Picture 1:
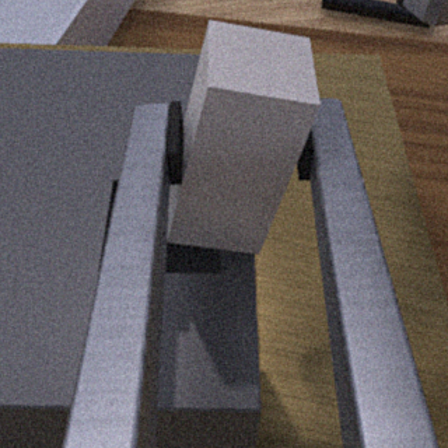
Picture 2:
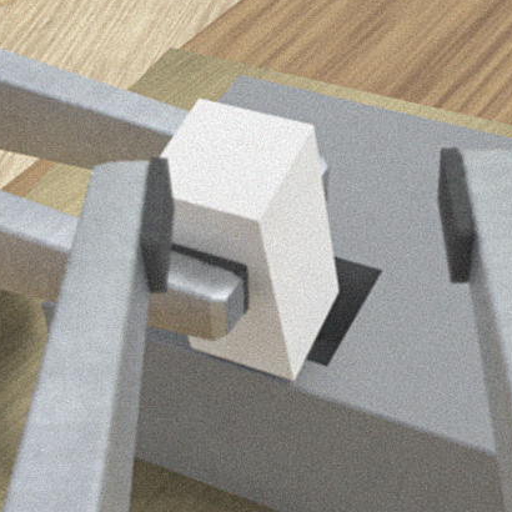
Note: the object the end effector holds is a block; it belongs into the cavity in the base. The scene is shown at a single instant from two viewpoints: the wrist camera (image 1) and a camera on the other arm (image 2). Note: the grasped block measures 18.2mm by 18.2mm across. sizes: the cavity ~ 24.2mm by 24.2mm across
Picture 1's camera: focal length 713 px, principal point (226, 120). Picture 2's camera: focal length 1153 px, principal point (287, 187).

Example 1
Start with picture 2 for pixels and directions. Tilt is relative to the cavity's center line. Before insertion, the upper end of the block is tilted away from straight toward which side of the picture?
Left

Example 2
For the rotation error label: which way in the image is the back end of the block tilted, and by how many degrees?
Left, 5°

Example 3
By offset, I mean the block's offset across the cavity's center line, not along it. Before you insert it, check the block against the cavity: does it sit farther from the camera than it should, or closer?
Closer

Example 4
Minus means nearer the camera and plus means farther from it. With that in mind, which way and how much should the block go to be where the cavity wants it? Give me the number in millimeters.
+8.6 mm

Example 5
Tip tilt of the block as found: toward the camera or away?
As found, the tip is tilted 9° away from the camera.

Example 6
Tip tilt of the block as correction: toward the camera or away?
As correction, the tip should be tilted 9° toward the camera.
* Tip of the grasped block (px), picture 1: (213, 212)
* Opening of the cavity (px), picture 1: (165, 224)
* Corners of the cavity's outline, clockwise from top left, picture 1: (112, 179), (224, 182), (224, 274), (98, 271)
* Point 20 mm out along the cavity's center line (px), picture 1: (164, 154)
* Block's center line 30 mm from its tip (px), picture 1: (249, 101)
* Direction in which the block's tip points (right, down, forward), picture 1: [-0.22, 0.73, 0.65]
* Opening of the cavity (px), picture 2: (291, 296)
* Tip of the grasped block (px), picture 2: (265, 319)
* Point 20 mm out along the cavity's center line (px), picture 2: (285, 207)
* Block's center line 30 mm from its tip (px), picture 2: (237, 199)
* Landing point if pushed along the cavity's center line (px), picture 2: (267, 335)
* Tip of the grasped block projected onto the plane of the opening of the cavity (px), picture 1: (213, 224)
